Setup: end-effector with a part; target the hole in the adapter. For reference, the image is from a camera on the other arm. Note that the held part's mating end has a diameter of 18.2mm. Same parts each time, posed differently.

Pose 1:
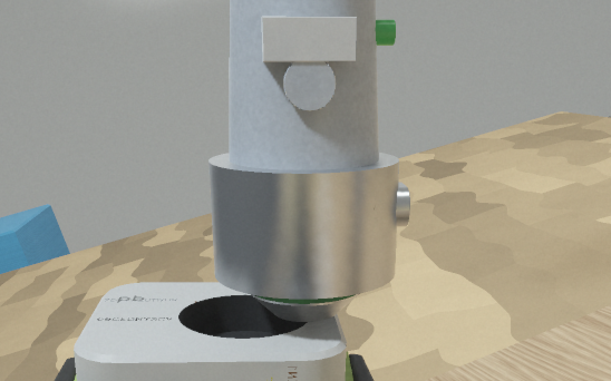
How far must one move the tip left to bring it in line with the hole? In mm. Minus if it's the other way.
9.7

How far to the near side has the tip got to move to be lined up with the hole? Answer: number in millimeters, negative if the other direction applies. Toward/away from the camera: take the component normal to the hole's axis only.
0.2

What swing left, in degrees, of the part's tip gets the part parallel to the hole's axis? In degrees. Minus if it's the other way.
1.5
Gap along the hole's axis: 0.6 mm

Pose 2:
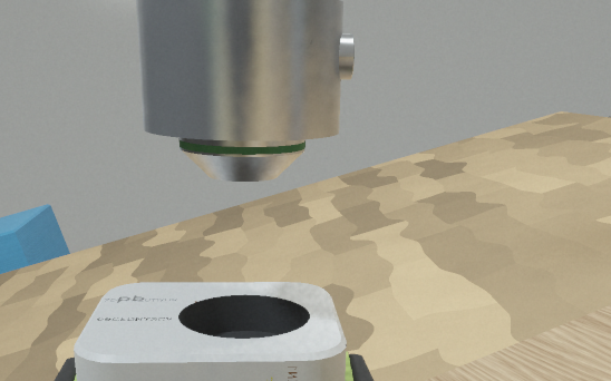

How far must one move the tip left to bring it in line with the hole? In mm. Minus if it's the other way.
0.0

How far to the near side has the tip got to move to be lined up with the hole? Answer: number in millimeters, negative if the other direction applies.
0.0

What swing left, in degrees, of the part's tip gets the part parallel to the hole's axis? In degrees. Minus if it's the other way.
0.0
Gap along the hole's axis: 21.9 mm

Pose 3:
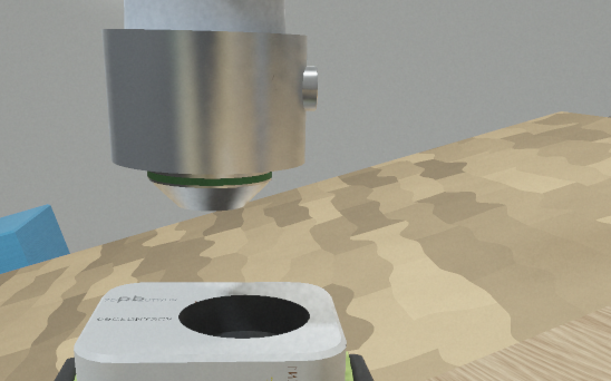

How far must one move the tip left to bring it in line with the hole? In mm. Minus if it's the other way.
-4.8

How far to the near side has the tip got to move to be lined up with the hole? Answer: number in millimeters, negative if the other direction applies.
0.7

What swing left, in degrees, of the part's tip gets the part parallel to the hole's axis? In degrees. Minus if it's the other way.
0.0
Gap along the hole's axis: 17.5 mm
